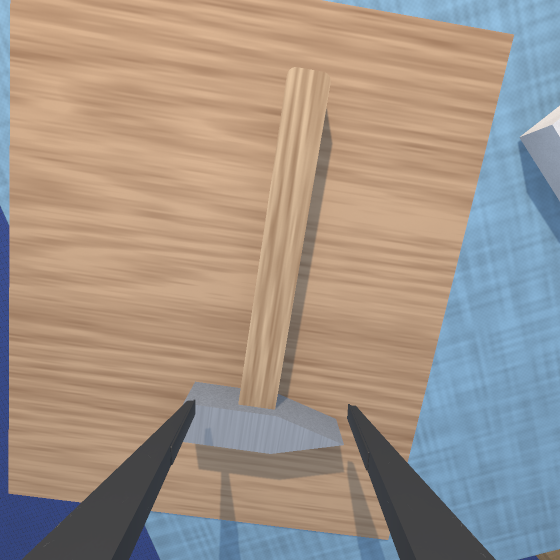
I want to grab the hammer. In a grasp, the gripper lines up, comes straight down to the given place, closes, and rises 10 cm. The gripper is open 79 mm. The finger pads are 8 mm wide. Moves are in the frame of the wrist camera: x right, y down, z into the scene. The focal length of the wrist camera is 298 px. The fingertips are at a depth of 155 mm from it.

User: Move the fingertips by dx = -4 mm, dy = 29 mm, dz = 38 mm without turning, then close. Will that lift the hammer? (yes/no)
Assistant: no

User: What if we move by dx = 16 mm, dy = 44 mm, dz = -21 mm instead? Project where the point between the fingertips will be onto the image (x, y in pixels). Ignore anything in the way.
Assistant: (304, 526)

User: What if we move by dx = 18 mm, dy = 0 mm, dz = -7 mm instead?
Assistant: (307, 415)

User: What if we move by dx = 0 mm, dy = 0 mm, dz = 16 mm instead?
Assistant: (272, 396)

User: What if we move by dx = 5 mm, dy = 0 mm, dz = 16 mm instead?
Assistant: (281, 396)
